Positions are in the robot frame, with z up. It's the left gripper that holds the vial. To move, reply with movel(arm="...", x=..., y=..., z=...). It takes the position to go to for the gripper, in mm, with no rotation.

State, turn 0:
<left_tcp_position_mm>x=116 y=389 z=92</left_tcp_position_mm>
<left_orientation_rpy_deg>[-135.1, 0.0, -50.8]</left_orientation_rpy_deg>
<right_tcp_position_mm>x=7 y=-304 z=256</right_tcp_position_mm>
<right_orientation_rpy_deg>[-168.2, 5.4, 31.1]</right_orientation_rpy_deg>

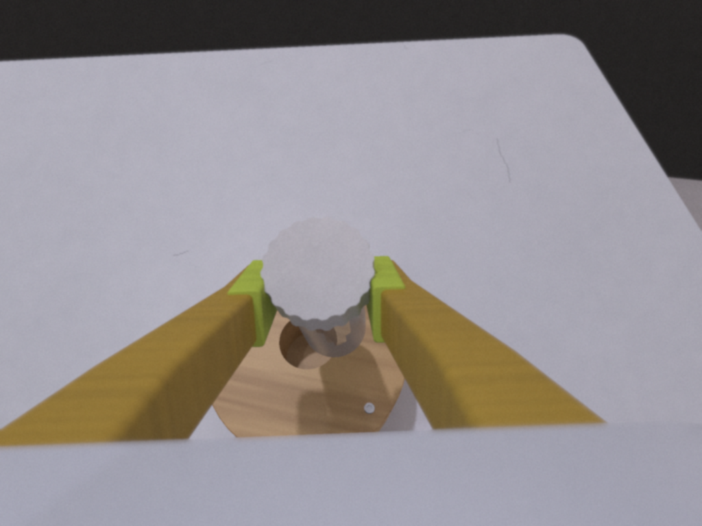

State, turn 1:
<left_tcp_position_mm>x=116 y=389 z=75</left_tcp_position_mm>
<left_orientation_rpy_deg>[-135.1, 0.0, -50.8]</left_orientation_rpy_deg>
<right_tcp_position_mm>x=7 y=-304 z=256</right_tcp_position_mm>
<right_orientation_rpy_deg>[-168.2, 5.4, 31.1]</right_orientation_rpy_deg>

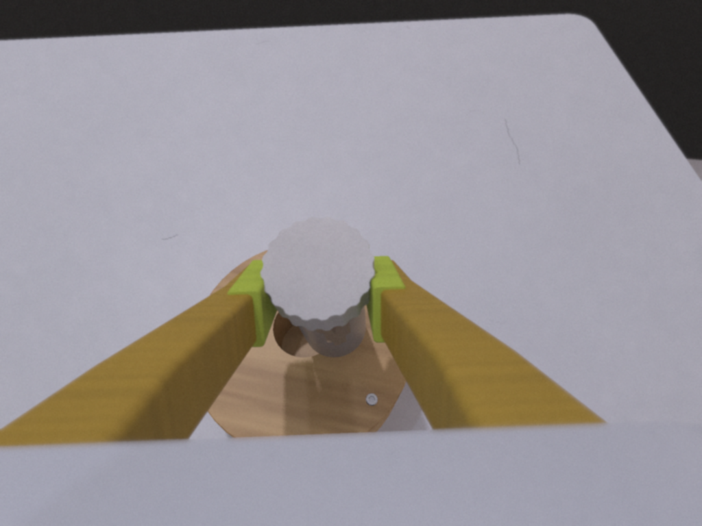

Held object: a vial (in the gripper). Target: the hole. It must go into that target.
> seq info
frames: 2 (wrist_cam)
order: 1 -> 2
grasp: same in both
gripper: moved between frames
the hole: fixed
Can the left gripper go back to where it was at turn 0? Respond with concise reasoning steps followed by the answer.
Now at x=116 y=389 z=75
Move by x=0 y=0 z=17
x: 116 + 0 = 116
y: 389 + 0 = 389
z: 75 + 17 = 92
Answer: movel(arm="left", x=116, y=389, z=92)
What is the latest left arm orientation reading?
[-135.1, 0.0, -50.8]
